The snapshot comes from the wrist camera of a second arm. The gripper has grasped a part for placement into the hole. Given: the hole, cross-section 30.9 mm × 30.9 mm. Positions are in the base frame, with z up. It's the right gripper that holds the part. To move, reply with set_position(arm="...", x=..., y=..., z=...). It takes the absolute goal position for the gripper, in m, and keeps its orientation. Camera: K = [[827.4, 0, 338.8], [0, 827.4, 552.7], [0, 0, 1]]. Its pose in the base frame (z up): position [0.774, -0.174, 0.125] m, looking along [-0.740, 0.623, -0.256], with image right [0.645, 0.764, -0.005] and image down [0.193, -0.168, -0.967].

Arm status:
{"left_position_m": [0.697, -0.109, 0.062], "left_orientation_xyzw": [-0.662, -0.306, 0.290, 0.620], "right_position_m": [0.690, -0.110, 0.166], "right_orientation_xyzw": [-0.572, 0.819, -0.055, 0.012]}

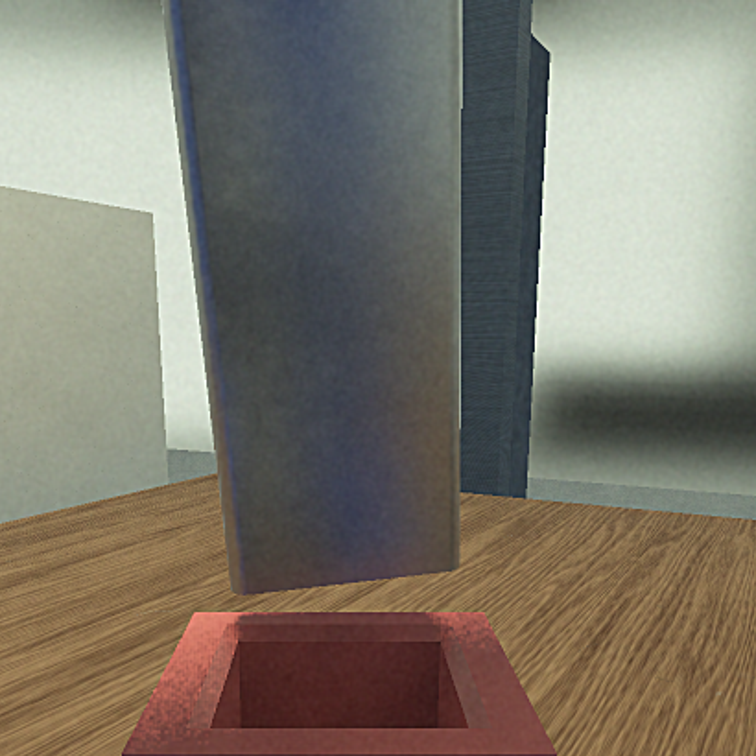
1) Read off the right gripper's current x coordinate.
0.690
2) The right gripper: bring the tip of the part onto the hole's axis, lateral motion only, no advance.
set_position(arm="right", x=0.700, y=-0.117, z=0.166)
